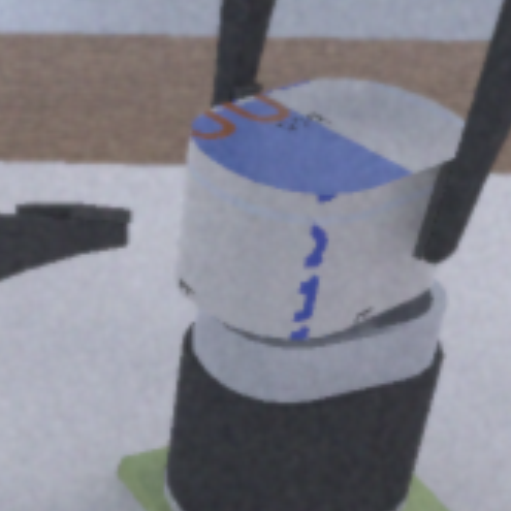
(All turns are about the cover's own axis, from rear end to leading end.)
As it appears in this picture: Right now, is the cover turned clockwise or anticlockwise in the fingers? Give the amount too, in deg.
Clockwise, 13.7 degrees
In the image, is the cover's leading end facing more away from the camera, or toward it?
Away
